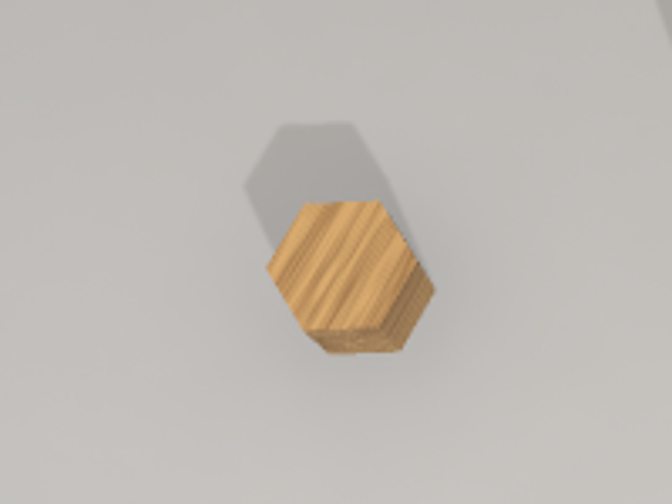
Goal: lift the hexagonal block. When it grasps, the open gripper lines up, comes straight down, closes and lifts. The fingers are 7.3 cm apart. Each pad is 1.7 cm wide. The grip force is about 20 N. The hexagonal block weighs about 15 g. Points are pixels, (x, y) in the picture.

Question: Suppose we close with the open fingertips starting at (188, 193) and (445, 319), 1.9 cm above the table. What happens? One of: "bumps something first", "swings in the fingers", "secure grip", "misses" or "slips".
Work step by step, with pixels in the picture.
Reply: Way in: clear.
The fingers overlap it by 1.0 cm from their tips.
Width at the pads: 3.1 cm
Once gripped, the pads press on it head-on.
Weight: about 15 g
Center of mass: (353, 279), 0.1 cm horizontally from the middle of where it's gripped
The pads can hold that.
Answer: secure grip
